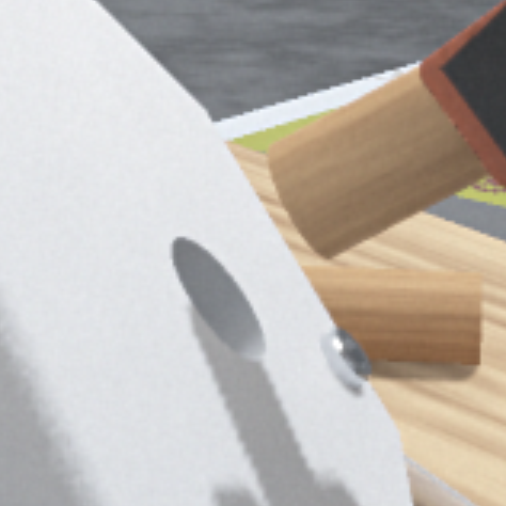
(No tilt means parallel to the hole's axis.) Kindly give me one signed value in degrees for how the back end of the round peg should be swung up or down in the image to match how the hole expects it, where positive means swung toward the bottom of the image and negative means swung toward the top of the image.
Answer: -8°
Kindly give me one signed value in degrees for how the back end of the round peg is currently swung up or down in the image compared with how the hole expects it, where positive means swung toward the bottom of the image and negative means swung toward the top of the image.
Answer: +8°
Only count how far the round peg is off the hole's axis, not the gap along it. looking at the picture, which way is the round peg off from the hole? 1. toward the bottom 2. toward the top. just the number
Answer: 2
